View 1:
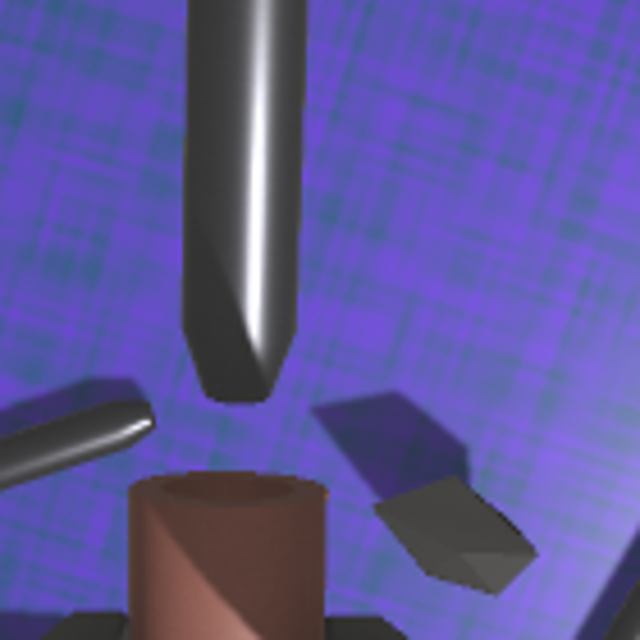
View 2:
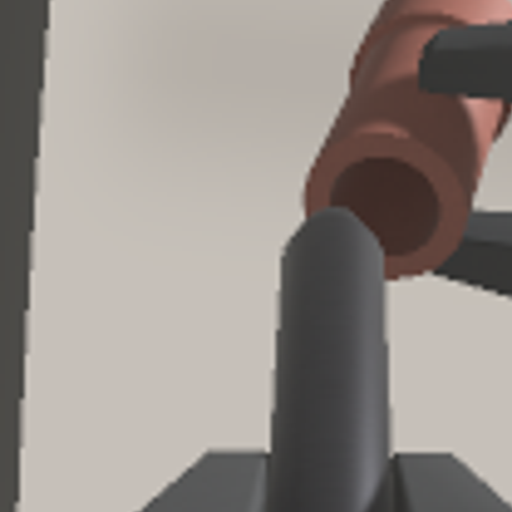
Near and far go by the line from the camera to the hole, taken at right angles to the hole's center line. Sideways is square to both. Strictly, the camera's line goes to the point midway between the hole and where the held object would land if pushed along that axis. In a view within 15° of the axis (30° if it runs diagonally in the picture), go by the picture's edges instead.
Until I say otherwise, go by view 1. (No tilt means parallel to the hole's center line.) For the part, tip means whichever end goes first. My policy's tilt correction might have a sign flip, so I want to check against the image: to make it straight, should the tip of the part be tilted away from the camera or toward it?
The tip should be tilted toward the camera.

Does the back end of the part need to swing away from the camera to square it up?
Yes

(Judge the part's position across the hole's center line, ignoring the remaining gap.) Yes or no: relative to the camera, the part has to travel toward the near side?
Yes

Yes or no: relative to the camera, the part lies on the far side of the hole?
Yes

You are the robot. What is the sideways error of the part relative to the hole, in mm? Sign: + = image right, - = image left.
+0.8 mm

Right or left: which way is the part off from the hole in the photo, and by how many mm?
Right, 0.8 mm

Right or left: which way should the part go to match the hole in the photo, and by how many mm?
Left, 0.8 mm
